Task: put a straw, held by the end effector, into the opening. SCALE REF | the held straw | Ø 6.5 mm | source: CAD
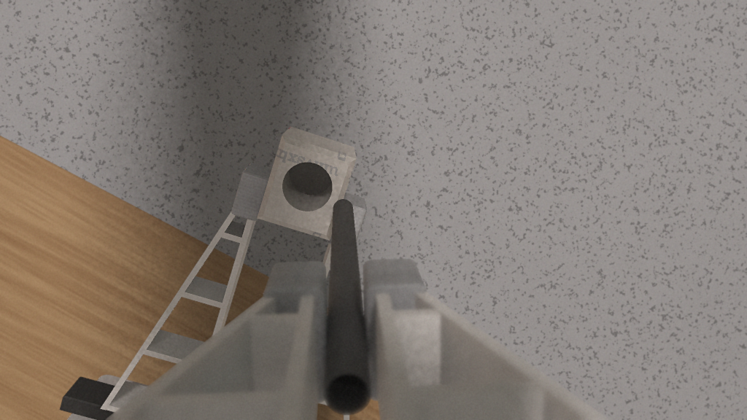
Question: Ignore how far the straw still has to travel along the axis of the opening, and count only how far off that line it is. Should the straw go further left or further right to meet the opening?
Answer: left
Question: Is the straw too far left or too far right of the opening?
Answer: right
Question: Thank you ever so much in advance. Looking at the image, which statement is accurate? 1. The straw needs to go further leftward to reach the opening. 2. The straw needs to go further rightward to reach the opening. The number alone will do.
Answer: 1
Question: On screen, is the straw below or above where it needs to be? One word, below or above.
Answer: below
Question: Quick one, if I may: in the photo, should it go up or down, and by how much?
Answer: Up, 7.2 mm
